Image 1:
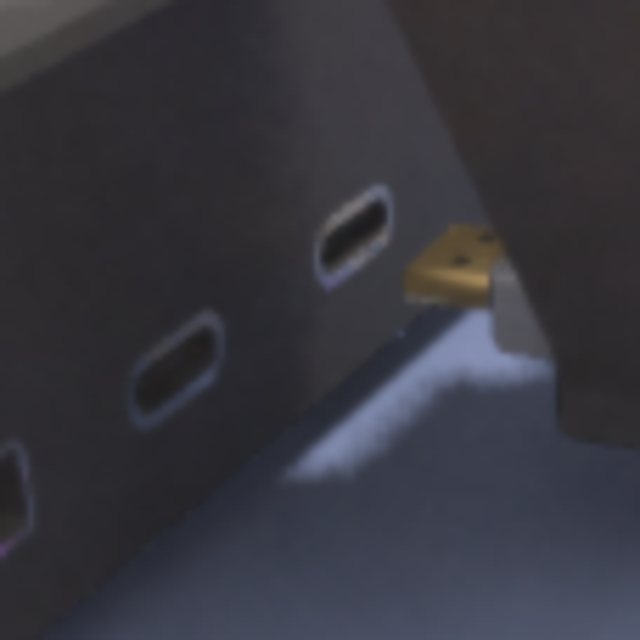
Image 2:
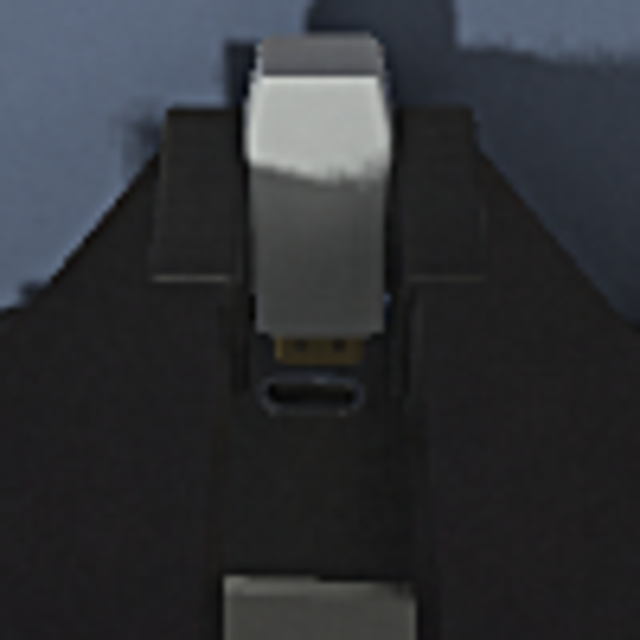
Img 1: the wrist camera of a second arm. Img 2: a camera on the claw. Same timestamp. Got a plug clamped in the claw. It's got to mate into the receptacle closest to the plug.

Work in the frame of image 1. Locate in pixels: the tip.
(430, 260)

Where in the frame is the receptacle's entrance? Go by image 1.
(354, 235)

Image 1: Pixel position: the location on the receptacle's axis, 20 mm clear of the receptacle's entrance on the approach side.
(631, 277)

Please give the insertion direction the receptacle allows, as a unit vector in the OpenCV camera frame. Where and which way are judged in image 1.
[-0.91, -0.18, 0.37]

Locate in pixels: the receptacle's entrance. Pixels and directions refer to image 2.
(311, 394)

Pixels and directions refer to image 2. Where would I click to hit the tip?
(320, 354)

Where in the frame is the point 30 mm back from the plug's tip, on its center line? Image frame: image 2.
(320, 140)

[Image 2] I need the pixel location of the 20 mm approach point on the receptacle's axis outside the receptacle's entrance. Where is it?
(310, 269)

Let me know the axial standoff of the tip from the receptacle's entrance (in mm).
6.1 mm

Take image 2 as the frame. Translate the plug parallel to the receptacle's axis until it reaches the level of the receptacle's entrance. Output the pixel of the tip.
(320, 390)

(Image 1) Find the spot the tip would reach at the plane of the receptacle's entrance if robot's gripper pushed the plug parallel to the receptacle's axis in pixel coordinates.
(348, 248)

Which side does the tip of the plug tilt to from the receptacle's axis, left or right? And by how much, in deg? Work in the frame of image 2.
0°

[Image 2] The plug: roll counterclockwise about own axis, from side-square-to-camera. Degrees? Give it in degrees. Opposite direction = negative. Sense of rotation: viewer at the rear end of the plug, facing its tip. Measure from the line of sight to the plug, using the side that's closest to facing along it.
0

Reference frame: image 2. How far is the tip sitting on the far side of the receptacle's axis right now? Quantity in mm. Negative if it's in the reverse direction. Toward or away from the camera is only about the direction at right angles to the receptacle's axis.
0.5

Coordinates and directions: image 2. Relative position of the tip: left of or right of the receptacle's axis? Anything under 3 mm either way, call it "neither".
neither
